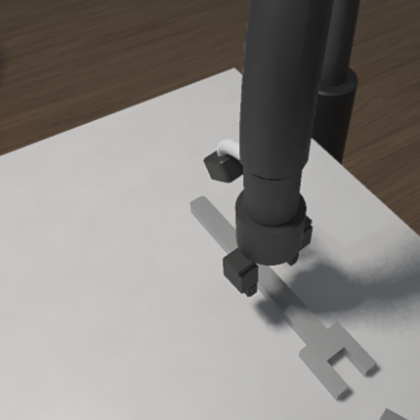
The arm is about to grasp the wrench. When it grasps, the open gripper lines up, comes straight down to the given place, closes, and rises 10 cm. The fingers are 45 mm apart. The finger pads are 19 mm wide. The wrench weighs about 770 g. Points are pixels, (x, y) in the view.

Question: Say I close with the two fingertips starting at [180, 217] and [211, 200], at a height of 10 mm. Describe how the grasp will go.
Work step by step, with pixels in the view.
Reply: Way in: clear.
The fingers overlap it by 3 mm from their tips.
Width at the pads: 23 mm
Once gripped, the pads press on it head-on.
Weight: about 770 g
Center of mass: [272, 287], 140 mm horizontally from the middle of where it's gripped
That's more twist than the pads can resist.
Answer: It swings in the fingers, since they grip too far from its center of mass.
